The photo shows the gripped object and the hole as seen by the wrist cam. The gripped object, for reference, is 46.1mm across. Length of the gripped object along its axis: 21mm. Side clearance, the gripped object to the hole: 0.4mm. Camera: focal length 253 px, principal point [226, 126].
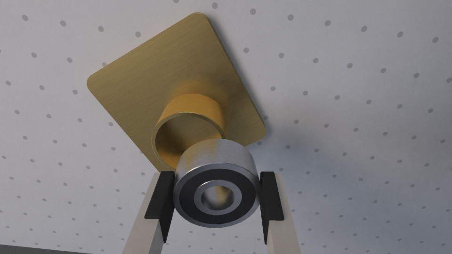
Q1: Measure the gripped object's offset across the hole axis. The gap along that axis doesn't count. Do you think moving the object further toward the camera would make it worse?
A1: Yes
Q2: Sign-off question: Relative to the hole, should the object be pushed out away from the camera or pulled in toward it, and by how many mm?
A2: Out away from the camera, 5.2 mm
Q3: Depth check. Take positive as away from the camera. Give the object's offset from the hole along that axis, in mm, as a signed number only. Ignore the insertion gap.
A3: -5.2
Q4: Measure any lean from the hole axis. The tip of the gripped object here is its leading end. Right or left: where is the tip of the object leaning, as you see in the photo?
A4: left
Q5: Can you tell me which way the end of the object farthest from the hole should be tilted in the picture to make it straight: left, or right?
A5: Left
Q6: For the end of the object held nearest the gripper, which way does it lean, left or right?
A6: right
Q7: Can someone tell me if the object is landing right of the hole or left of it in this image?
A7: It's landing right of it.
